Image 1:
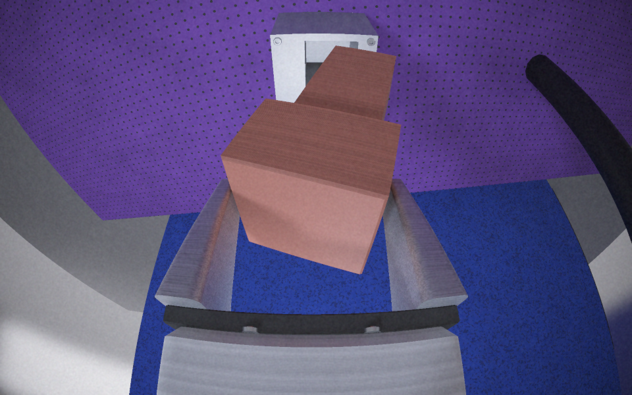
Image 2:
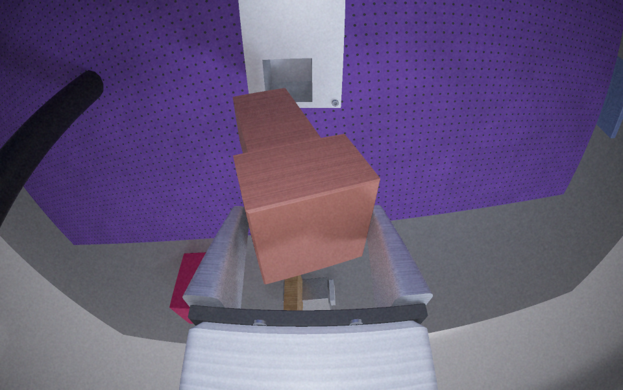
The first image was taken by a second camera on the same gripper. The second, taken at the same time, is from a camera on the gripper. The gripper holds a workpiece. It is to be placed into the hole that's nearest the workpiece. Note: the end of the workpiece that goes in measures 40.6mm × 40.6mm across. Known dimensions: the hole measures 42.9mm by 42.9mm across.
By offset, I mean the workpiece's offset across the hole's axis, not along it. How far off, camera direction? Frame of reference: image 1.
6 mm too close to the camera.
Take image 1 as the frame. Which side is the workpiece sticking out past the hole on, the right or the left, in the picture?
right
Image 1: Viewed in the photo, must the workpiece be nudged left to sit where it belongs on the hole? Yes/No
Yes
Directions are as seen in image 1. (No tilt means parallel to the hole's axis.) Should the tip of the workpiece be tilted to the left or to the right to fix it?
The tip should be tilted to the left.
